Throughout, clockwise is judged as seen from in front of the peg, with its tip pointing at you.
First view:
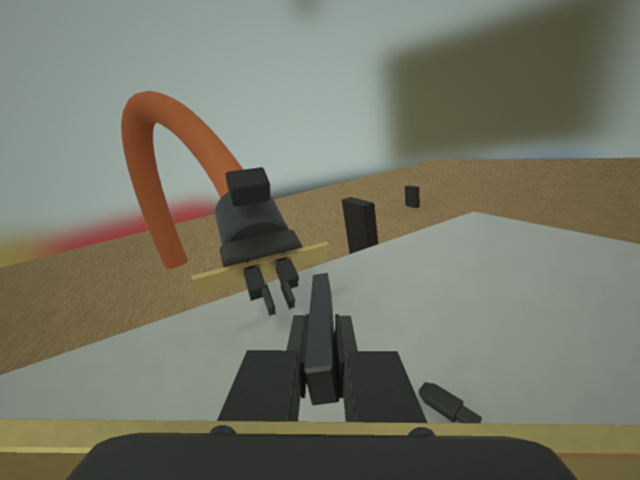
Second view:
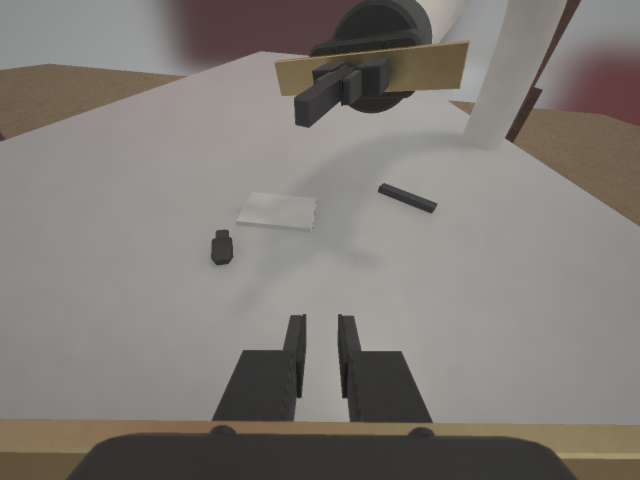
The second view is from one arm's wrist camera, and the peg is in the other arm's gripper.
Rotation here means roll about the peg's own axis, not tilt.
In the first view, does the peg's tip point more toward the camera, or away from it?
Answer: away
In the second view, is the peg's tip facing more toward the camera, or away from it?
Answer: toward
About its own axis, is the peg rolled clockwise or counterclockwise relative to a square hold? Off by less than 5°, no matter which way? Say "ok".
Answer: clockwise
